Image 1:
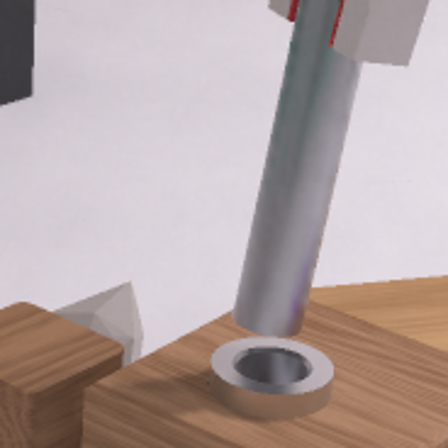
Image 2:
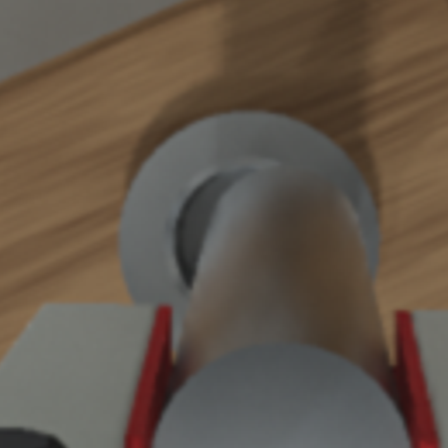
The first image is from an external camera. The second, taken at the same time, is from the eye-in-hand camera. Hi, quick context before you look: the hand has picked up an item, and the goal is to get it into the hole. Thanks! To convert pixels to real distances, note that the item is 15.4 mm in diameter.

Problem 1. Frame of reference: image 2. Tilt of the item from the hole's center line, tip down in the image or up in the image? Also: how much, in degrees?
8° up

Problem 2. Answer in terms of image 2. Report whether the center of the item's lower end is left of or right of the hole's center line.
right

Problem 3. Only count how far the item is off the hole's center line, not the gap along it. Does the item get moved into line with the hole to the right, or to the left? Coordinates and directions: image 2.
left
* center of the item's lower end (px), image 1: [266, 322]
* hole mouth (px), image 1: [272, 365]
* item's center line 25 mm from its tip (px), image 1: [290, 214]
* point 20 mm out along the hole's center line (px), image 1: [280, 281]
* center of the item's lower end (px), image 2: [283, 242]
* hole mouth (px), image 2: [249, 242]
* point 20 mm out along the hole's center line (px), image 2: [245, 246]
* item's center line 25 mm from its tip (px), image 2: [283, 286]
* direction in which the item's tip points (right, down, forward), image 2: [0.03, -0.06, 1.00]
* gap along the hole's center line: 8.7 mm
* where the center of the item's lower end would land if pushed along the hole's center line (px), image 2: [283, 240]
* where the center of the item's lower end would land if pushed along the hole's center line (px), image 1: [263, 358]

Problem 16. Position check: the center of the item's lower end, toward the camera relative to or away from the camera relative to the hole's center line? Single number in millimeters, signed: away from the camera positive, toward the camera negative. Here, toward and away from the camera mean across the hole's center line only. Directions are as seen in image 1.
+2.9

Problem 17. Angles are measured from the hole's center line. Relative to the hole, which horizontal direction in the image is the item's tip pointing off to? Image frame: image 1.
Left

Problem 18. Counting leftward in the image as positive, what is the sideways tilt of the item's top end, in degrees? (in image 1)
-6°

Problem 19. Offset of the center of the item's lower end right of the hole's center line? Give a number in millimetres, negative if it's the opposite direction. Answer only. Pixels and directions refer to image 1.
-2.1

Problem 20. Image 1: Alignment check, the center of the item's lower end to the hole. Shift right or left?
right
